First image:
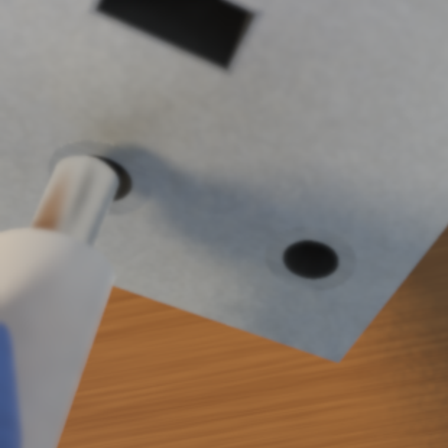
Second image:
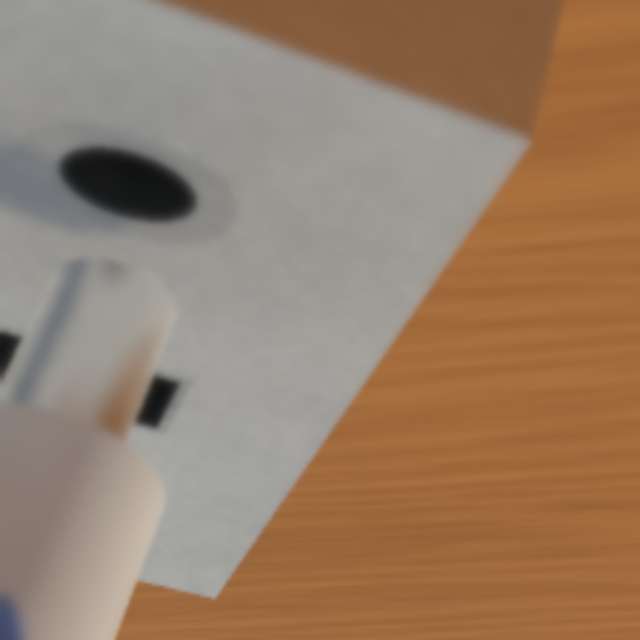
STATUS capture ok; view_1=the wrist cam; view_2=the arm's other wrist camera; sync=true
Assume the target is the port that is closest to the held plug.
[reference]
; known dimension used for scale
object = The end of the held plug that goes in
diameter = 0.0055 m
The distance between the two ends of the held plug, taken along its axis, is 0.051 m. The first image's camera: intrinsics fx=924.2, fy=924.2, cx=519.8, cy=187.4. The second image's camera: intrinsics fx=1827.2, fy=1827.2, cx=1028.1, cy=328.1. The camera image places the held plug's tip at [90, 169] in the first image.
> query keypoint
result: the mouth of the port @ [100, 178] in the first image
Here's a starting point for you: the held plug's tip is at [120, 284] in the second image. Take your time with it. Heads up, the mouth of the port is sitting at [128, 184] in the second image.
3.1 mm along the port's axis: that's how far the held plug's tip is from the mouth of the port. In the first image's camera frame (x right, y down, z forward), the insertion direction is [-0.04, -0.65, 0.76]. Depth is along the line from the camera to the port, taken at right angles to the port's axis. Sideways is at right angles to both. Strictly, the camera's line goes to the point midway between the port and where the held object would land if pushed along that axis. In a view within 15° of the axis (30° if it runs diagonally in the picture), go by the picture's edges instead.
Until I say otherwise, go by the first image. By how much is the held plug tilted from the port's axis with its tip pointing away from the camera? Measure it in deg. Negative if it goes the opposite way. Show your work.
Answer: If it were straight, the held plug would be seen about 44° from end-on
It's seen about 53° from end-on
Its tail end leans 53 - 44 = 9° away from the camera, so its tip points towards the camera
Final answer: -9

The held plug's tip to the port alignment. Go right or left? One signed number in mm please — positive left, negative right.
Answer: -1.2

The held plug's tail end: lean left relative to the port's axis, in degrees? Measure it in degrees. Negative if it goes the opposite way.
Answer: -3

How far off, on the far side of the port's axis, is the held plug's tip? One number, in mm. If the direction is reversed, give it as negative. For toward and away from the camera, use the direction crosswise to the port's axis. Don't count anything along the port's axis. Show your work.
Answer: The first image: tip at [90, 169], port at [100, 178]
The second image: tip at [120, 284], port at [128, 184]
Let g be the gap along the axis, d the offset away from the first image's camera, and s the offset to the right in the first image
s ≈ -1.2 mm
In the first image it looks -0.4 mm out along the axis: 0.7 g + 0.71 d + 0.01 s = -0.4
In the second image it looks 4.6 mm out along the axis: 0.86 g - 0.51 d - 0.01 s = 4.6
Solving: g = 3.2 mm, d = -3.7 mm
Final answer: -3.7
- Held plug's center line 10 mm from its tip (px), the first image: [55, 255]
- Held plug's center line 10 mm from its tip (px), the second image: [46, 455]
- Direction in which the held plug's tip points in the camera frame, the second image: [0.00, -0.76, 0.65]
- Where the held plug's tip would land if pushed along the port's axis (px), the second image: [139, 229]
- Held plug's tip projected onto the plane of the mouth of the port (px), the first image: [100, 148]

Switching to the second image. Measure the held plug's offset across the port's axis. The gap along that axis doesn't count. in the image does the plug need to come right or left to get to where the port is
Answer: left

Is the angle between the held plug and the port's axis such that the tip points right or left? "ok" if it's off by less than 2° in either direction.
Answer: Right

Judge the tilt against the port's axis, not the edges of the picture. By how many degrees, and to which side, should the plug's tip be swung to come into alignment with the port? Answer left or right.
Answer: 3 degrees, left
